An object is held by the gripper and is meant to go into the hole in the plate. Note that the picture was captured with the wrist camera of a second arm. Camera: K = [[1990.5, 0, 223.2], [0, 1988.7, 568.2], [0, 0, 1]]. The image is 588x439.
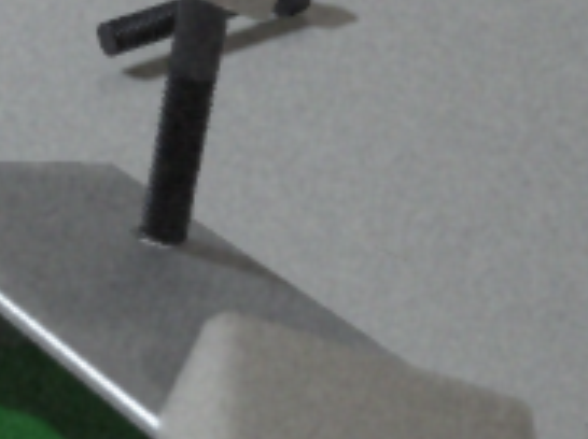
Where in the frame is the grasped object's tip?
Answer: (162,235)
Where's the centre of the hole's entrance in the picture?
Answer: (155,236)
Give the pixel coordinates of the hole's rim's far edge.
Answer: (157,228)
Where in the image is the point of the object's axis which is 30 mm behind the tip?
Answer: (196,53)
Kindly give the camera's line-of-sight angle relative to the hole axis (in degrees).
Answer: 71 degrees
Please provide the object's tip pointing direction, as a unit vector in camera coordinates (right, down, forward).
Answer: [-0.18, 0.83, 0.52]
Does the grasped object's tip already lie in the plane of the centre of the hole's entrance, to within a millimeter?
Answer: yes
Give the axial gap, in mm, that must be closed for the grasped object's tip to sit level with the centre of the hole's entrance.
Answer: 0.4 mm
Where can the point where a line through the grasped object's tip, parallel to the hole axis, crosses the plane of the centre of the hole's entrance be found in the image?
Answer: (162,238)
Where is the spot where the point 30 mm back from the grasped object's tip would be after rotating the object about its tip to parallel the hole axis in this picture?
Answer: (204,51)
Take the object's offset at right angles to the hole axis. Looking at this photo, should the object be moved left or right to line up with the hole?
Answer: It should be moved left.
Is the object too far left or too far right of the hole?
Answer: right
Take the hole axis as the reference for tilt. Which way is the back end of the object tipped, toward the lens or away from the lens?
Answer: Toward the lens
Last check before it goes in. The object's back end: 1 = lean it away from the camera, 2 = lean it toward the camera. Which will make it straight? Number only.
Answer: 1
